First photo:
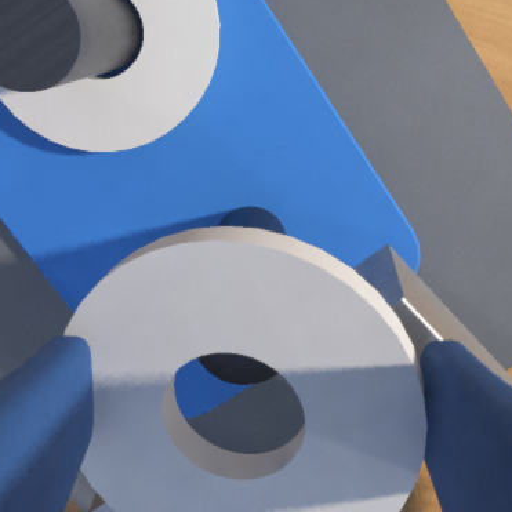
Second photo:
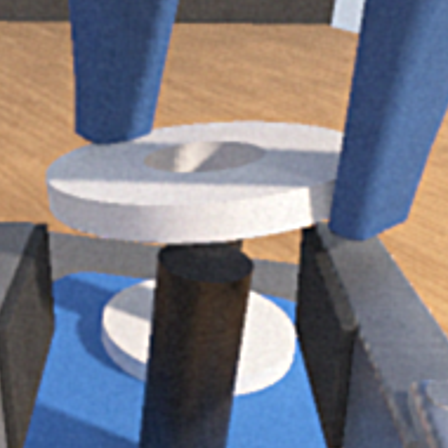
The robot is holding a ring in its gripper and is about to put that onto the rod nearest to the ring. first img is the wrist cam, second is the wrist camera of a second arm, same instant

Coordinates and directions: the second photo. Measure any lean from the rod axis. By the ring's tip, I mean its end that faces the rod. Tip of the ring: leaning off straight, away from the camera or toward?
Toward
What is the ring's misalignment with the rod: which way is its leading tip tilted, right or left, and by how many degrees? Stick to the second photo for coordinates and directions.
Right, 11 degrees
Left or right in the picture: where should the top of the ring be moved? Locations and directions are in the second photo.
Right
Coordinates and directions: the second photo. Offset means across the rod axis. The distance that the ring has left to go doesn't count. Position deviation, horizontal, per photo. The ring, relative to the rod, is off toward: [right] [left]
Left
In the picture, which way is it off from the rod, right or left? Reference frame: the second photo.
left
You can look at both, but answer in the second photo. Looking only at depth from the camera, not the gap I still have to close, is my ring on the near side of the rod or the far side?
It's on the near side.
